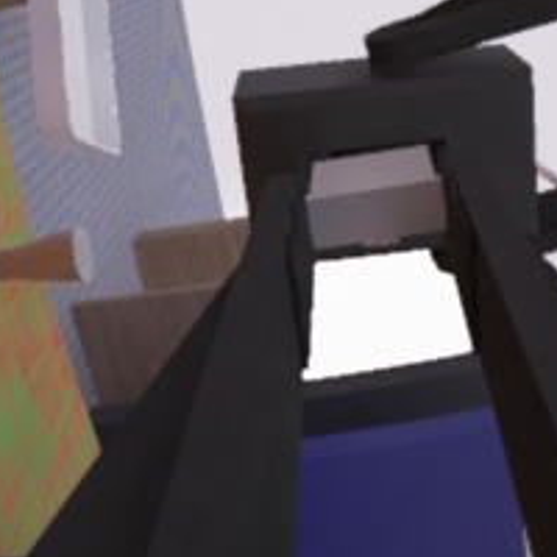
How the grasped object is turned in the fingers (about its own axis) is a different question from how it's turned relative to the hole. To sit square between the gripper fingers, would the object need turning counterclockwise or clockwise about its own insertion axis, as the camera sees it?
Clockwise
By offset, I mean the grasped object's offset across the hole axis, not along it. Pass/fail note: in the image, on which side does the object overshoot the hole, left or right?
Left
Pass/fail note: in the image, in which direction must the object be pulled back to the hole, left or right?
Right
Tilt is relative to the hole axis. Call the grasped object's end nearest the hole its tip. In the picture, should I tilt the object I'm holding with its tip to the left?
Yes
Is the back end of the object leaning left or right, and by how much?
Left, 3°
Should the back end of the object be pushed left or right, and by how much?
Right, 3°
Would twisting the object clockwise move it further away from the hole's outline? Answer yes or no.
No
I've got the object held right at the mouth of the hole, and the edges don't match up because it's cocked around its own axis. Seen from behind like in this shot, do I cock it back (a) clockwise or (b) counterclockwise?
a
